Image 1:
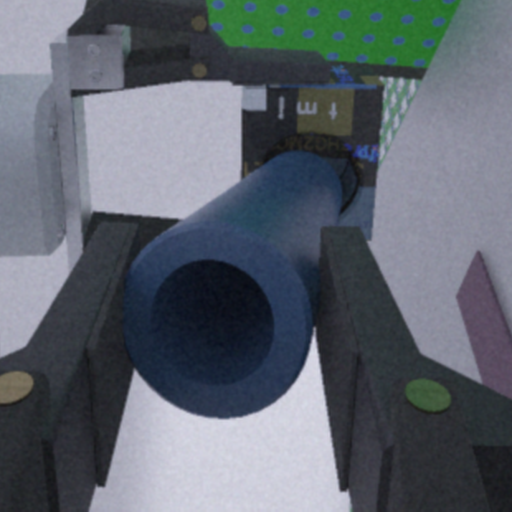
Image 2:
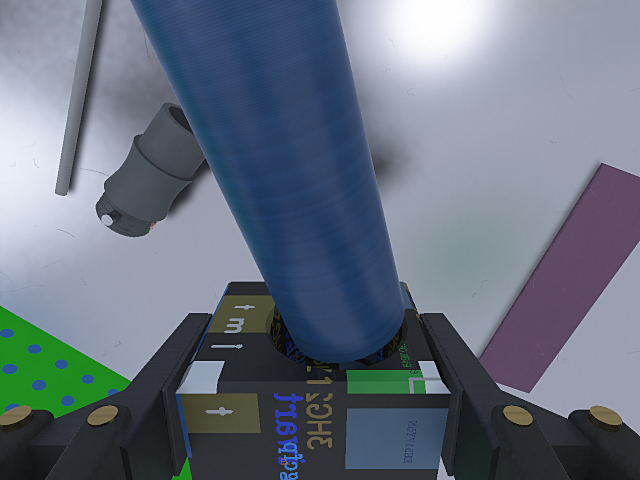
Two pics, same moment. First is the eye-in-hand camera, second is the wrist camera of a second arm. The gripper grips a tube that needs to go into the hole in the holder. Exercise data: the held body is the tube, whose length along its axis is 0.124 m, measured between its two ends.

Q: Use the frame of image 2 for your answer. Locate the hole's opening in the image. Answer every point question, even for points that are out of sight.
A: (336, 320)
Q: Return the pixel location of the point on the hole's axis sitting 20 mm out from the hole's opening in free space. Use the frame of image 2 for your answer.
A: (337, 253)
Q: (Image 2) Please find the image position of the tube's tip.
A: (346, 314)
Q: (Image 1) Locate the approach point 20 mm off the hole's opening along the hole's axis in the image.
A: (315, 207)
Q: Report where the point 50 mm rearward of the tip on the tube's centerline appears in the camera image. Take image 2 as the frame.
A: (279, 123)
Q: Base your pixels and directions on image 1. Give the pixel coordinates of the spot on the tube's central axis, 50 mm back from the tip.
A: (278, 222)
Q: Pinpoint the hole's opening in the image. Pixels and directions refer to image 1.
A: (309, 181)
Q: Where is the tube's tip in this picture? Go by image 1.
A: (298, 193)
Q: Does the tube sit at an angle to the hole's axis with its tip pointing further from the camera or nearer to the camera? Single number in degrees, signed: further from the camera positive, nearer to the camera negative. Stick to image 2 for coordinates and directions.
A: +12
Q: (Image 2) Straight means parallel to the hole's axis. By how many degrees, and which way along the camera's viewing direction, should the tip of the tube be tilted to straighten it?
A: 12° toward the camera
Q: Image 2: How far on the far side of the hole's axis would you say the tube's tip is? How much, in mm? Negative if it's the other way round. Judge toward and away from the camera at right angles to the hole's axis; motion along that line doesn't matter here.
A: -4.1
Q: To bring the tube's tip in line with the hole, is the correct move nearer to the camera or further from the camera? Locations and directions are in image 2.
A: Further
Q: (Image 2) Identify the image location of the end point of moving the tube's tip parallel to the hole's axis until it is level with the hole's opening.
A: (345, 330)
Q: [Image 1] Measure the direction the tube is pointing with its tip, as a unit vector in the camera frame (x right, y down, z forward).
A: [0.20, -0.03, 0.98]
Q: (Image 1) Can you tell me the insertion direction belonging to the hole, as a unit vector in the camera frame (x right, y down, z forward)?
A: [0.01, -0.31, 0.95]
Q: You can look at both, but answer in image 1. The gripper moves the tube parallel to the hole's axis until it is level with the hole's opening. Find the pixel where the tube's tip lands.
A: (297, 187)
